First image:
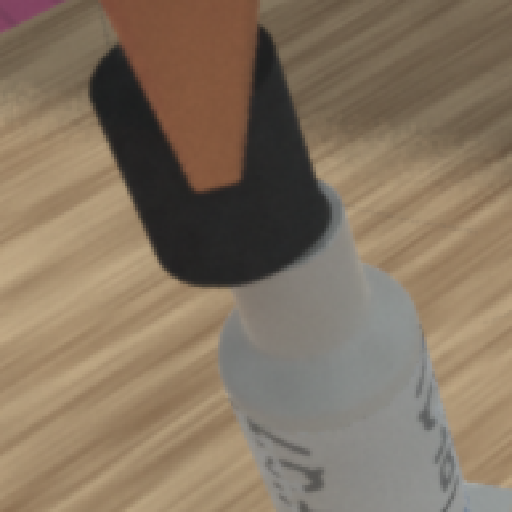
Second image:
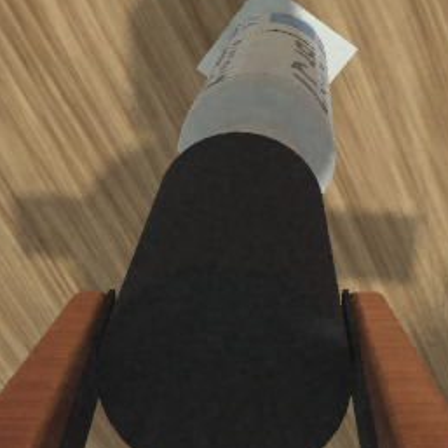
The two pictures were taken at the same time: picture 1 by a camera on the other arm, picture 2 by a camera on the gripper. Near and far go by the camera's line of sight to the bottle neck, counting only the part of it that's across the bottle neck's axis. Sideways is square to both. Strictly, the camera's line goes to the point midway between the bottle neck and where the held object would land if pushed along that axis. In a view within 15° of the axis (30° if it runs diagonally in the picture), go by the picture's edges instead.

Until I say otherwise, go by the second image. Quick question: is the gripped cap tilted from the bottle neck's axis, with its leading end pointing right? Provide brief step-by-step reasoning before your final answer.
Leading end at [240, 209]
20 mm back along its center line: [230, 308]
If it were straight, that would be at [218, 307]
The difference has a component of 12.1 px right
At about 8.74 px/mm, that's 12.1 / 8.74 = 1.4 mm
Its tail end leans asin(1.4 / 20) = 4° that way, so its leading end points left
=> No
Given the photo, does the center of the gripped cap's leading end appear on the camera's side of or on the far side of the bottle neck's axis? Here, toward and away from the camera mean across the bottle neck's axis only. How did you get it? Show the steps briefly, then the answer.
The second image: leading end at [240, 209], bottle neck at [239, 236]
The first image: leading end at [240, 227], bottle neck at [277, 220]
Let g be the gap along the axis, d the offset away from the second image's camera, and s the offset to the right in the second image
s ≈ -0.8 mm
In the second image it looks -3.7 mm out along the axis: 0.57 g + 0.82 d + 0.01 s = -3.7
In the first image it looks 0.8 mm out along the axis: 0.71 g - 0.11 d + 0.69 s = 0.8
Solving: g = 1.1 mm, d = -5.3 mm
=> Camera's side
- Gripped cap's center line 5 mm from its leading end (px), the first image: [231, 202]
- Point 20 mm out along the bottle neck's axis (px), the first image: [243, 121]
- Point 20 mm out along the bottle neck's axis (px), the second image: [217, 340]
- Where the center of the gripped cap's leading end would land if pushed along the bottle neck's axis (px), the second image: [240, 205]
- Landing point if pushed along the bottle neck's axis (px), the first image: [241, 231]
